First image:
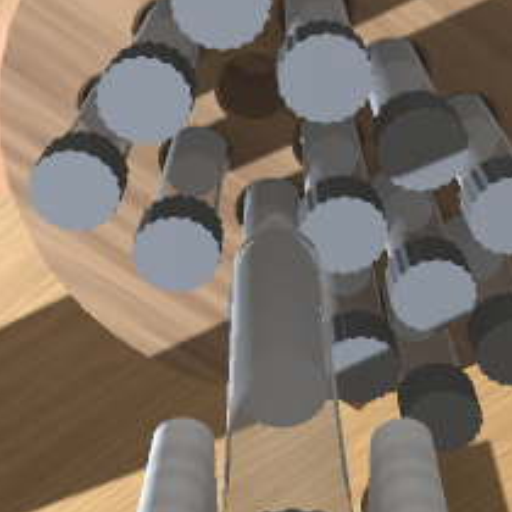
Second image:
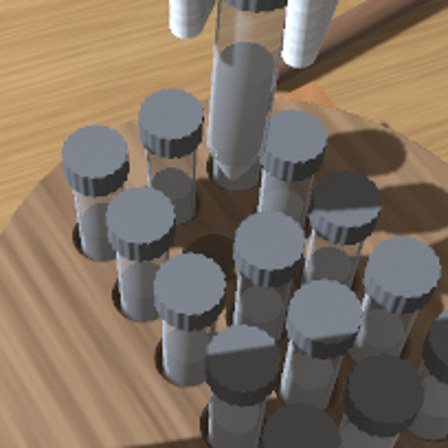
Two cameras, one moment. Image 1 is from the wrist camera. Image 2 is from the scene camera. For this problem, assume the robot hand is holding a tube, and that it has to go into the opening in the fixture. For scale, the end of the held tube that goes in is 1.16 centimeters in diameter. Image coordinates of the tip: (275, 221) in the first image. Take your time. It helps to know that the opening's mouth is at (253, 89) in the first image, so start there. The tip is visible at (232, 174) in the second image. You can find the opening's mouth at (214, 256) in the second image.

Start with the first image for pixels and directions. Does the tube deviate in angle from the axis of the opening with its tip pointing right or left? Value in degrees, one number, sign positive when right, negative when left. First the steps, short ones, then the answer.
Tip at (275, 221)
30 mm back along its center line: (281, 371)
If it were straight, that would be at (274, 371)
The difference has a component of 6.9 px right
At about 9.09 px/mm, that's 6.9 / 9.09 = 0.8 mm
Its back end leans asin(0.8 / 30) = 2° that way, so its tip points left
Answer: -2

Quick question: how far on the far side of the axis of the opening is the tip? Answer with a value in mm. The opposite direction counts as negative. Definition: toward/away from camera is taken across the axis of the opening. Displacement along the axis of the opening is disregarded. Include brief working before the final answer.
The first image: tip at (275, 221), opening at (253, 89)
The second image: tip at (232, 174), opening at (214, 256)
Let g be the gap along the axis, d the offset away from the first image's camera, and s the offset to the right in the first image
s ≈ 4.4 mm
In the first image it looks 19.3 mm out along the axis: 0.38 g + 0.92 d - 0.04 s = 19.3
In the second image it looks 16.9 mm out along the axis: 0.52 g - 0.8 d - 0.28 s = 16.9
Solving: g = 41.2 mm, d = 4.1 mm
Answer: 4.1

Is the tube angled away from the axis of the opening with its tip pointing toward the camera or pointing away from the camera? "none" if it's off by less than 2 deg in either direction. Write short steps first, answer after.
Tip at (275, 221)
30 mm back along its center line: (281, 371)
If it were straight, that would be at (274, 371)
The difference has a component of 0.2 px toward the camera
At about 7.28 px/mm, that's 0.2 / 7.28 = 0.0 mm
Its back end leans asin(0.0 / 30) = 0° that way
Answer: none

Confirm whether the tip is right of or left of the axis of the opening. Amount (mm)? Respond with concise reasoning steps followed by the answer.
Tip at (275, 221), opening at (253, 89)
Gap along the axis ≈ 40.8 mm
Pushed straight in, it lands at (275, 108)
Its miss has a component of 22.4 px right
Scale that way ≈ 5.06 px/mm
Offset = 22.4 / 5.06 = 4.4 mm
Answer: 4.4 mm right
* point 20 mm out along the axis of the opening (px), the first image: (250, 133)
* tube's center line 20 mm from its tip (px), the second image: (240, 110)
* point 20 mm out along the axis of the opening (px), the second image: (216, 209)
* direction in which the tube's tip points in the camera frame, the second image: [0.00, 0.48, 0.88]
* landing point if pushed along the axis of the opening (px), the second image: (224, 276)

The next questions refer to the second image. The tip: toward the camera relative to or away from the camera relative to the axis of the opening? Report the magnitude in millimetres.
5.3 mm toward

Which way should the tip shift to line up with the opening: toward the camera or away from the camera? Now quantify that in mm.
5.3 mm away
